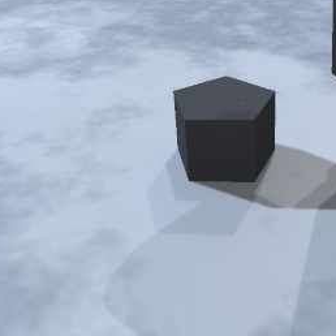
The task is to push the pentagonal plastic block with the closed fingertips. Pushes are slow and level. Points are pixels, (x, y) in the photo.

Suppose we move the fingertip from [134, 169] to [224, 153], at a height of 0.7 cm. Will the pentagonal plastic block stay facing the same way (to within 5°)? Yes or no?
No
